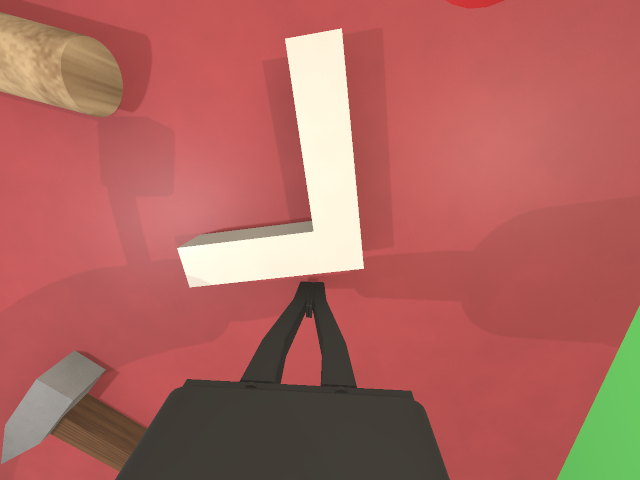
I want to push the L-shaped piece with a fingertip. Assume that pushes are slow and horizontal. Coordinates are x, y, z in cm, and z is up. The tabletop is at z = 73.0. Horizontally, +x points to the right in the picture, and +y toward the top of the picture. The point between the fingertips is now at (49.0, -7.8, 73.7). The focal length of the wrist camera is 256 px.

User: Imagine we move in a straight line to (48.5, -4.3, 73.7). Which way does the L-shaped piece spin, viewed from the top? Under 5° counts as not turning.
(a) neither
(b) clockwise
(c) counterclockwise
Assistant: a
